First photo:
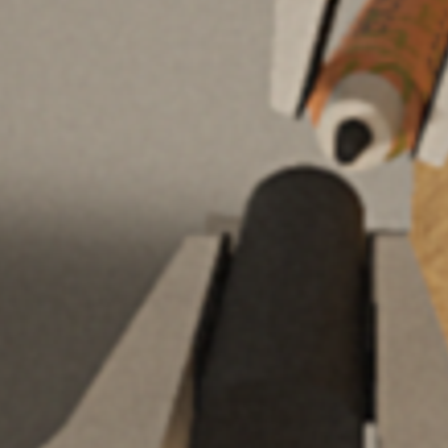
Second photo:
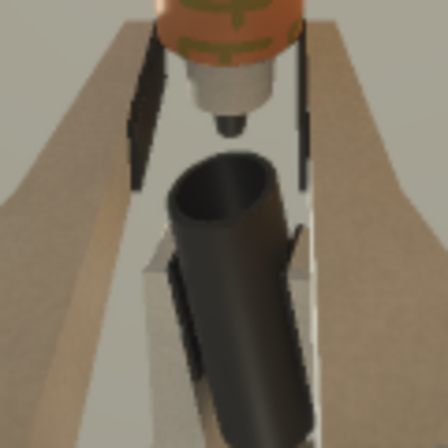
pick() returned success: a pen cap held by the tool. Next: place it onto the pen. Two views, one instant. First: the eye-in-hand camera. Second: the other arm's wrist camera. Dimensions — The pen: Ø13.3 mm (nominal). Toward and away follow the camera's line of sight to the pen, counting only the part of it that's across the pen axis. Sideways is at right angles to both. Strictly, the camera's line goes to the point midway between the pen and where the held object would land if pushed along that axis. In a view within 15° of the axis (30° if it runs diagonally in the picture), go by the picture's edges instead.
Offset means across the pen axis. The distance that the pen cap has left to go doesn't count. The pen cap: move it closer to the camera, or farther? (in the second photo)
Closer

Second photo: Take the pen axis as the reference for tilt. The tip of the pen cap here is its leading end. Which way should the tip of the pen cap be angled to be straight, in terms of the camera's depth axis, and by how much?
Toward the camera, 3.4°

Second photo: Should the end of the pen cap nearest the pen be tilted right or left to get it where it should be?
right

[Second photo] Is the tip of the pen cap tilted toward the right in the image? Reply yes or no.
no

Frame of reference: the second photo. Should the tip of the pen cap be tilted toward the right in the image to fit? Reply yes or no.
yes

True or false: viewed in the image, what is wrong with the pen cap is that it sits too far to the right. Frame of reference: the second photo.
False
